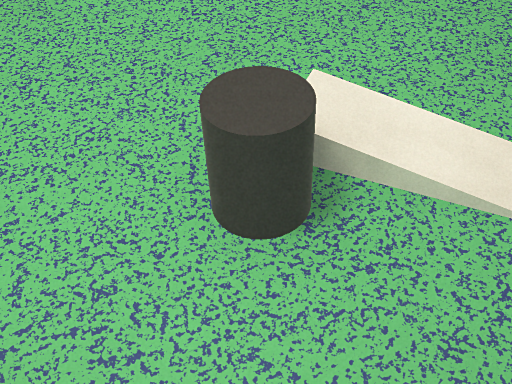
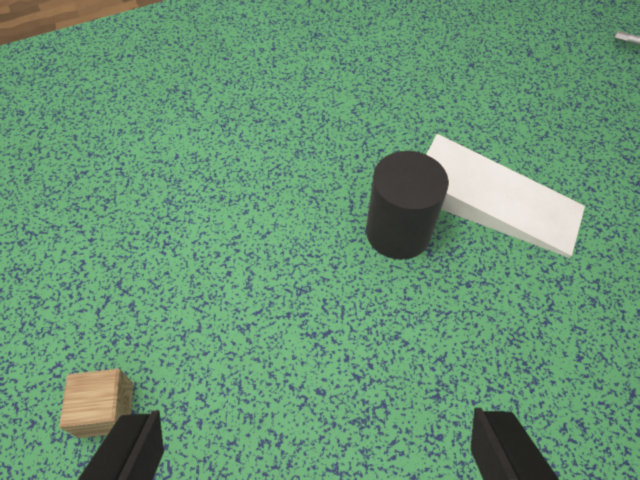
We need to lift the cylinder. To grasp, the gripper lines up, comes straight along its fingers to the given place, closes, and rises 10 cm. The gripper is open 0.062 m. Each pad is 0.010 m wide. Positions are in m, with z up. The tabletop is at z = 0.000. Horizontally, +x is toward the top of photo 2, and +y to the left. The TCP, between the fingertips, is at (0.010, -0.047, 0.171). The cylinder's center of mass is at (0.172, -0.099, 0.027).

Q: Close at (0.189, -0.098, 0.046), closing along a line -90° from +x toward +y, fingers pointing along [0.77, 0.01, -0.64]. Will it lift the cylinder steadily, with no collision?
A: Yes.
